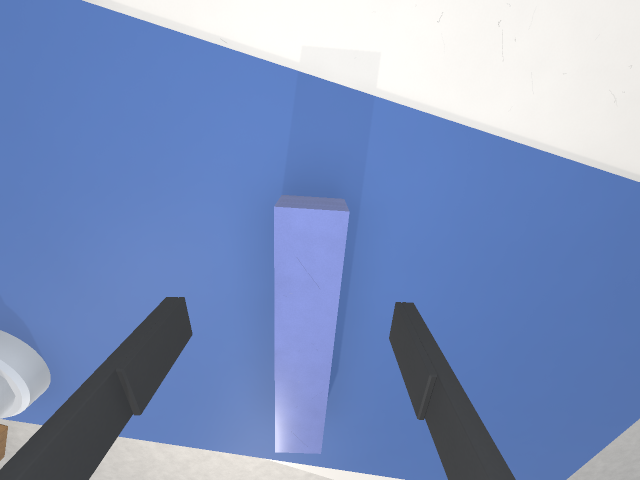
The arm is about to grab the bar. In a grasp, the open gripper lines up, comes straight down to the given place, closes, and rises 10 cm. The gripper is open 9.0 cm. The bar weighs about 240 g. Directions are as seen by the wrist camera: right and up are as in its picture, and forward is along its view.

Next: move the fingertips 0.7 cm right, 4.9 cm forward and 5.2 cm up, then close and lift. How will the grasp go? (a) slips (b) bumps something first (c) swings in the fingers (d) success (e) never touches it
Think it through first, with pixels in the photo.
Open fingertips: (241, 210) and (380, 214)
Their height above the table: 0.4 cm
Way in: clear.
The fingers overlap it by 2.6 cm from their tips.
Width at the pads: 4.0 cm
Once gripped, the pads press on it head-on.
Weight: about 240 g
Center of mass: (304, 344), 10.4 cm horizontally from the middle of where it's gripped
The pads can hold that.
Answer: d

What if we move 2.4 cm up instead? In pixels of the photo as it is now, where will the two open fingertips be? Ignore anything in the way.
(189, 262) and (391, 267)

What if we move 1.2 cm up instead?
(189, 288) and (391, 293)
